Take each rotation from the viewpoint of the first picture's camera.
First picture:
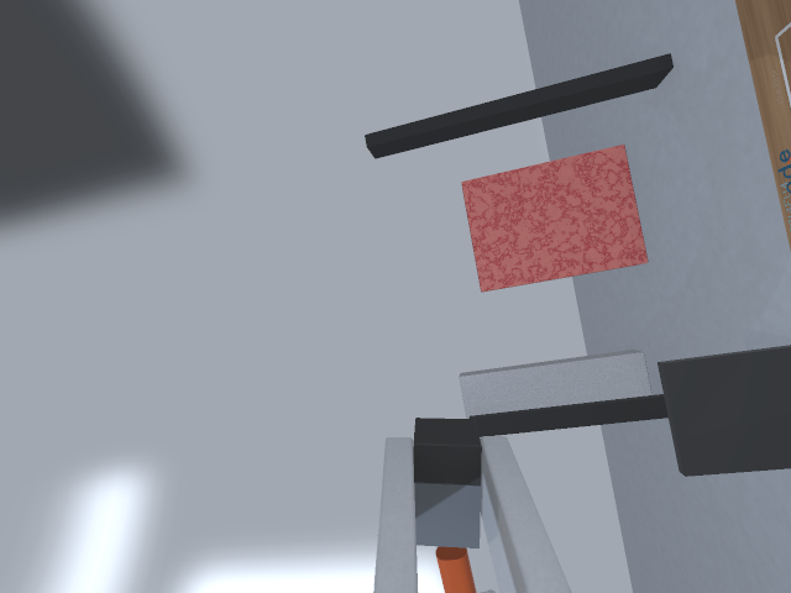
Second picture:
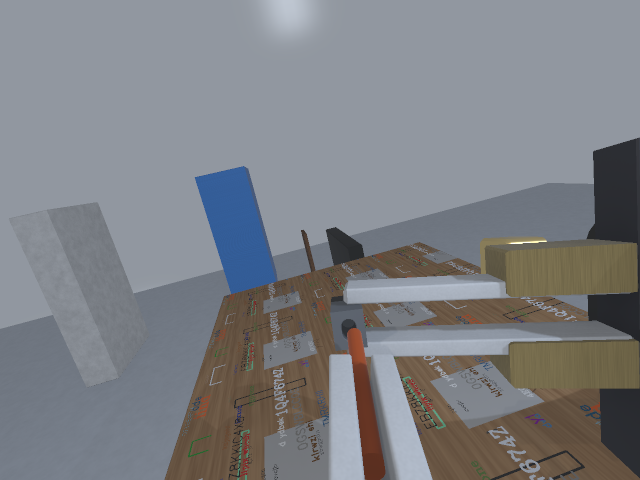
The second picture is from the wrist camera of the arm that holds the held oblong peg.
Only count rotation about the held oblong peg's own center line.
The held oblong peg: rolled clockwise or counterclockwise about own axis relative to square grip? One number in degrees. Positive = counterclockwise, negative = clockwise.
-8
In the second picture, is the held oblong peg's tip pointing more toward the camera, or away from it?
Away
